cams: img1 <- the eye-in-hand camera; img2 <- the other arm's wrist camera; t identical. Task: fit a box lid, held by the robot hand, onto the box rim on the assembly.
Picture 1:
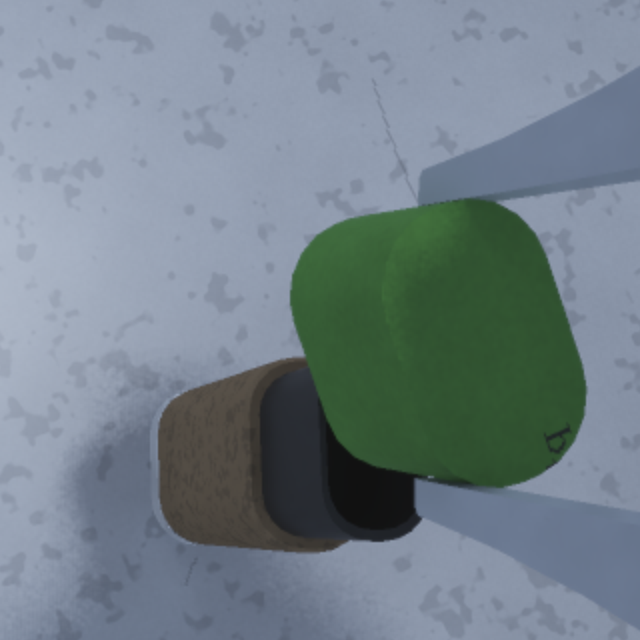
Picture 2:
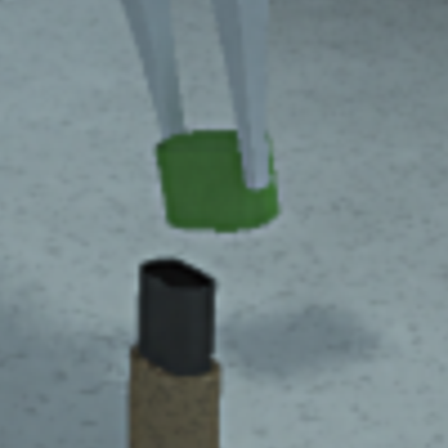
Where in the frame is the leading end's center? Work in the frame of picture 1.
[381, 341]
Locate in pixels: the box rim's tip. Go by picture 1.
[373, 445]
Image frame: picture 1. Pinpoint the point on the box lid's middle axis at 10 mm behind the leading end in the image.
[435, 342]
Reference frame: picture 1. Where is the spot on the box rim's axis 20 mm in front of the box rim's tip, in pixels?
[452, 436]
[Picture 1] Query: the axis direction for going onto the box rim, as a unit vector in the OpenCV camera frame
[-0.10, 0.14, 0.98]
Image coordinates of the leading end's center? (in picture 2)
[223, 218]
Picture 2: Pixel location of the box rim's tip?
[176, 274]
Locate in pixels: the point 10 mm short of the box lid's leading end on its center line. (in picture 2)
[216, 175]
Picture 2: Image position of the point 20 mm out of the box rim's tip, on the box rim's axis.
[178, 193]
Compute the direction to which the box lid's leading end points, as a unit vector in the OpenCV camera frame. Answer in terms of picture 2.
[0.16, 0.92, 0.35]
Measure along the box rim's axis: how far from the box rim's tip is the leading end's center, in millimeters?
16 mm
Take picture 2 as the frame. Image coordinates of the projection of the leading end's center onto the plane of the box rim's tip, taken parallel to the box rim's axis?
[220, 283]
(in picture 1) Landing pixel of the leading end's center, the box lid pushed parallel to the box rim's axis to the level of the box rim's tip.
[325, 359]
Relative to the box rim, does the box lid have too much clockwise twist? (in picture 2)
No.
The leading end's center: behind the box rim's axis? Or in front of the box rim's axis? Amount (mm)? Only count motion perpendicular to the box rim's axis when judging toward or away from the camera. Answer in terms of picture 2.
5 mm in front
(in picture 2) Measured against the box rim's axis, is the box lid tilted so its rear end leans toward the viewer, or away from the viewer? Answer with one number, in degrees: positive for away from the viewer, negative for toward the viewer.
2
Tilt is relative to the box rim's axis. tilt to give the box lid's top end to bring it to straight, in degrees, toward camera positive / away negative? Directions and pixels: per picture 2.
+2°
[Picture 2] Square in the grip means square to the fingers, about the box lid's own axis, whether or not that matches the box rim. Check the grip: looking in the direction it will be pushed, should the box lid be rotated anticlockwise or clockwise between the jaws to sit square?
It should be rotated clockwise between the jaws.
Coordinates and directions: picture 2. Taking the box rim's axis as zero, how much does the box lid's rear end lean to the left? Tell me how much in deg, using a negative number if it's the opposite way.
10
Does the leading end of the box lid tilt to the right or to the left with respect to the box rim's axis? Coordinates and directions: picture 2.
right
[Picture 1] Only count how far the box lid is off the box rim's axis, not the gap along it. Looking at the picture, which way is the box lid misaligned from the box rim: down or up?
Up
